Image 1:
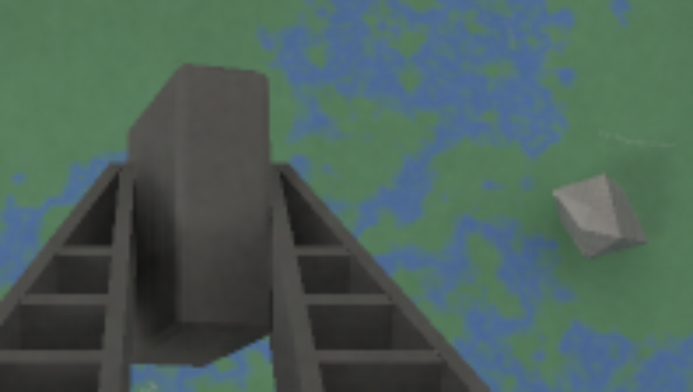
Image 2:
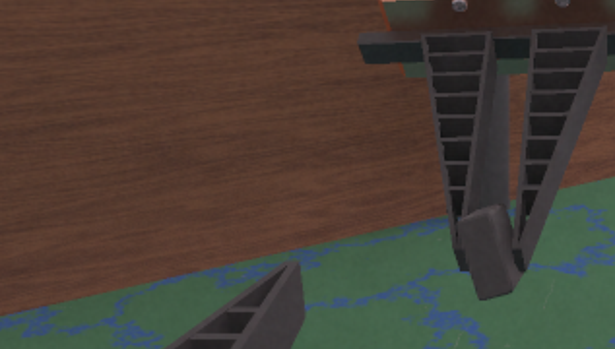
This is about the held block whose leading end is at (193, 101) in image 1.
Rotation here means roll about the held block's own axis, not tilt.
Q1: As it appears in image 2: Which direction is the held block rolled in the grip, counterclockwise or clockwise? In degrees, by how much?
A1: counterclockwise, 16°

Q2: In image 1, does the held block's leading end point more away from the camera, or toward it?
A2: away

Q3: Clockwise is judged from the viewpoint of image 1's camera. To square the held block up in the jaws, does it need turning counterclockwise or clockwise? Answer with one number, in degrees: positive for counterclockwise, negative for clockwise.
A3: +16
